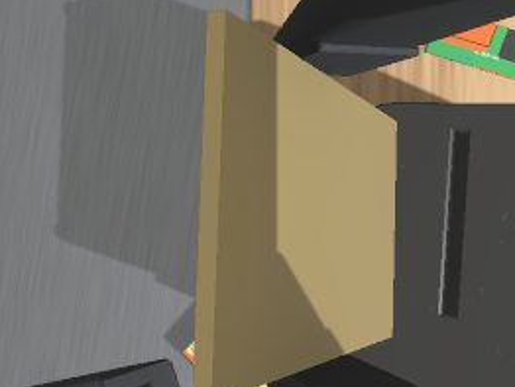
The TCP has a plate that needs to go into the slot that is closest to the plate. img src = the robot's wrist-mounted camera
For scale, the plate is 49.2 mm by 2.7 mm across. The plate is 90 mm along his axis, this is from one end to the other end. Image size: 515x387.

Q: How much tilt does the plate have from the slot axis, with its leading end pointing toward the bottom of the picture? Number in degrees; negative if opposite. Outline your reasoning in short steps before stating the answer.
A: Leading end at [388, 227]
50 mm back along its center line: [316, 217]
If it were straight, that would be at [315, 244]
The difference has a component of 26.4 px toward the top of the picture
At about 5.82 px/mm, that's 26.4 / 5.82 = 4.5 mm
Its tail end leans asin(4.5 / 50) = 5° that way, so its leading end points toward the bottom of the picture
Answer: 5
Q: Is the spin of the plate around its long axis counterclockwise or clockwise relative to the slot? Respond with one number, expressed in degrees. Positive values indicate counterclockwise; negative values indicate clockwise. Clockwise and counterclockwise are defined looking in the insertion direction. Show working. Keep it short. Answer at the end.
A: Across its leading end, its midline runs from [386, 336] to [391, 121]
Matched to the slot, that would run from [379, 335] to [398, 121]
So it's rolled about 4° counterclockwise
Answer: 4
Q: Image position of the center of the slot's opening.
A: [454, 223]
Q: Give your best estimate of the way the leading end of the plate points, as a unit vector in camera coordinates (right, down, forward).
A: [0.50, 0.08, 0.86]
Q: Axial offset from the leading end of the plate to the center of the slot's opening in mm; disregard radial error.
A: Can't tell exactly when looking along the axis: about 34 to 57 mm. A look from the side would settle it.
